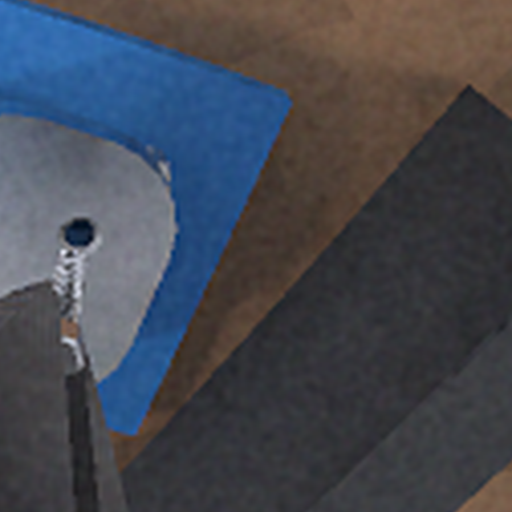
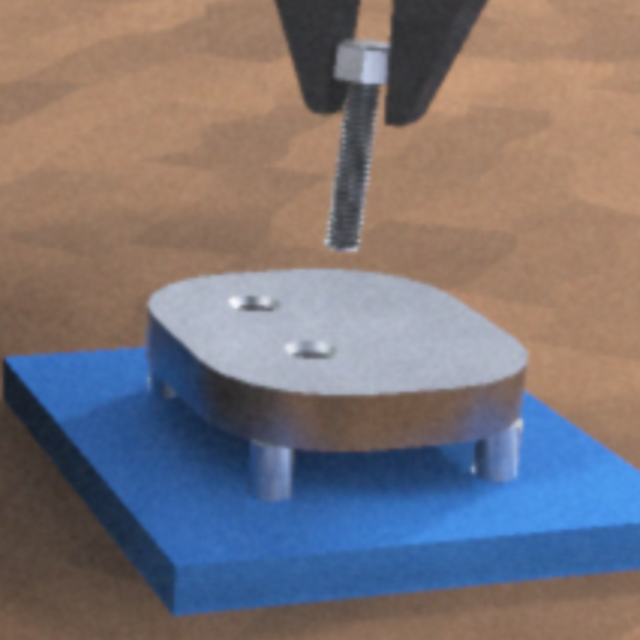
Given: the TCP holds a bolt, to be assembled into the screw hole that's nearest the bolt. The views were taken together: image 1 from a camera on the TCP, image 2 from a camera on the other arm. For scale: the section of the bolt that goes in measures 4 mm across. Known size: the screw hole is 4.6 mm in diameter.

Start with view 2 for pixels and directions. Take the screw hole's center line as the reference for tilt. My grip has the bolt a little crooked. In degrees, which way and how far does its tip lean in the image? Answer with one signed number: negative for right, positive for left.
3°

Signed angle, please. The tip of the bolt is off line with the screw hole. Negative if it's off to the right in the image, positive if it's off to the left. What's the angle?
3°

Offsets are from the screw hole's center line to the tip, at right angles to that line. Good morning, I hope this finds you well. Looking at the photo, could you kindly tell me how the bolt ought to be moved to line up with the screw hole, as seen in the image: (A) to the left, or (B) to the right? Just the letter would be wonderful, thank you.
A

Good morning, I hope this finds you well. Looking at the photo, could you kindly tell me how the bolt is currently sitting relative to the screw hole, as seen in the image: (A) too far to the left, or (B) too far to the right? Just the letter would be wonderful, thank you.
B

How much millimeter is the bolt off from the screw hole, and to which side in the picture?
2.4 mm to the right

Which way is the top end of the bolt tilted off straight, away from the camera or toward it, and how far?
Away from the camera, 5 degrees

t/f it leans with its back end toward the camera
false

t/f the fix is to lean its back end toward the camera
true

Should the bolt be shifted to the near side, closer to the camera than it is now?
No

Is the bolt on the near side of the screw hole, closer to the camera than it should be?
Yes

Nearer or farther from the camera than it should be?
nearer
